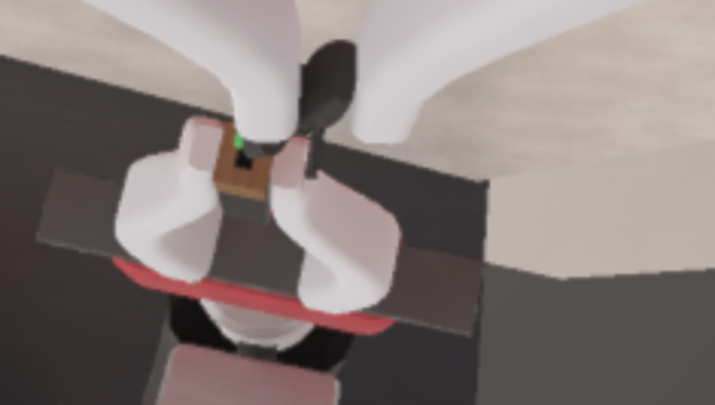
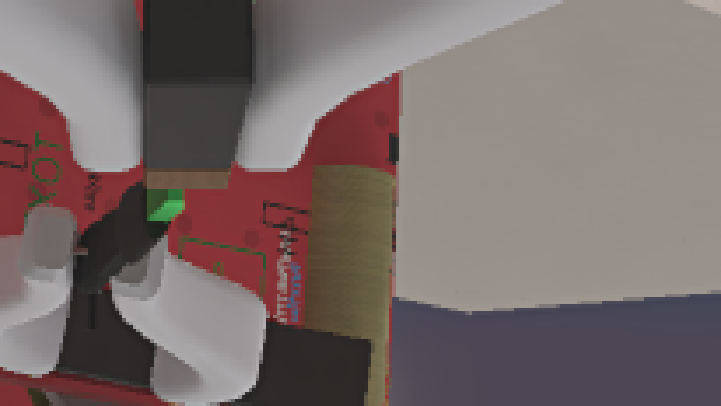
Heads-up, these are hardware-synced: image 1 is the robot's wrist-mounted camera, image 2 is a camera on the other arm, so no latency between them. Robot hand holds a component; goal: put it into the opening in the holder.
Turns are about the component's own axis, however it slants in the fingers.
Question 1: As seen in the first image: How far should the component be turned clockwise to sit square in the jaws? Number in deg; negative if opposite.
-8.9
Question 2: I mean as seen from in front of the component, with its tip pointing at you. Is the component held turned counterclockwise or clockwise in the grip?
Counterclockwise
